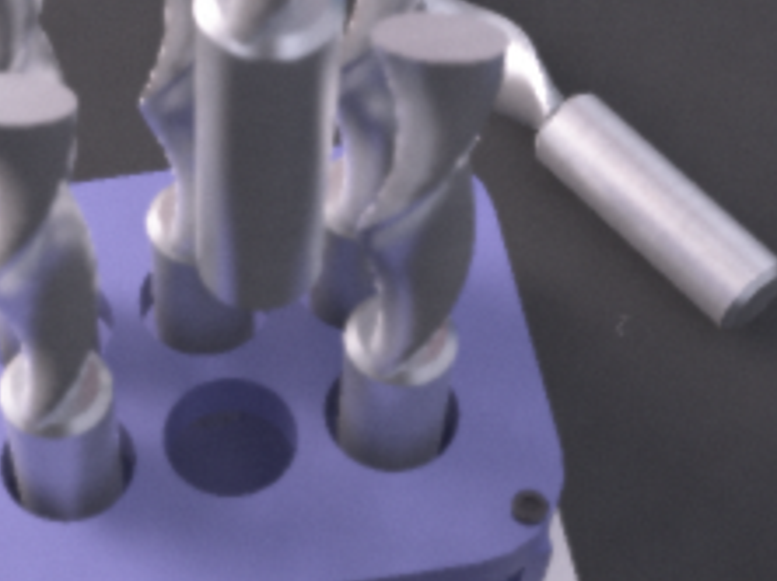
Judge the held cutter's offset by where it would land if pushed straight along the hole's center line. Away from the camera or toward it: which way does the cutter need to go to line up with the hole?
away
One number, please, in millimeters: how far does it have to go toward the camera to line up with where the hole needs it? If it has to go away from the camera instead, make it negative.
-2 mm
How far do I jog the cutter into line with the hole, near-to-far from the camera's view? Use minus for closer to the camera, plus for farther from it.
+2 mm
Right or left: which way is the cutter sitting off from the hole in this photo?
right
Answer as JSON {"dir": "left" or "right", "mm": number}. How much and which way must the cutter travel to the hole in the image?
{"dir": "left", "mm": 3}
